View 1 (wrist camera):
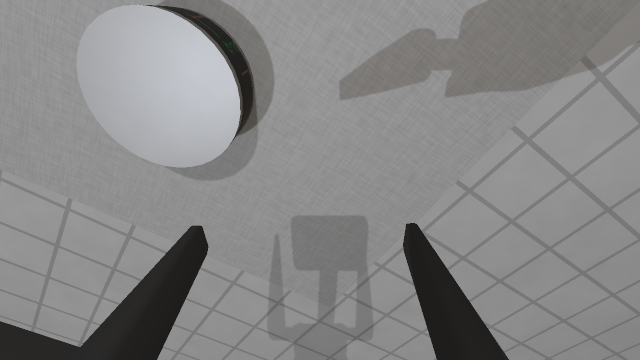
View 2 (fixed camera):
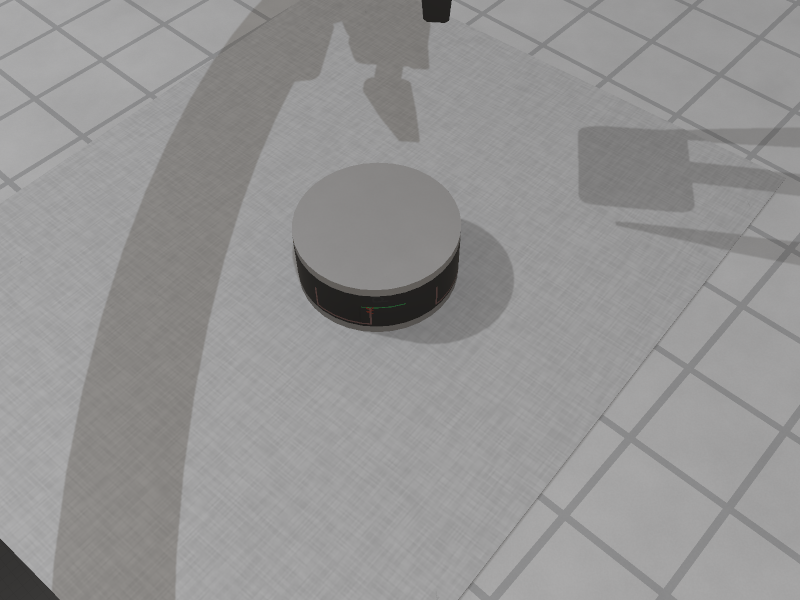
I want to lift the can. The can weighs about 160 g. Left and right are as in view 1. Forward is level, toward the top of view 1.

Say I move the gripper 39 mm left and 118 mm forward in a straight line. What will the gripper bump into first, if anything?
Nothing
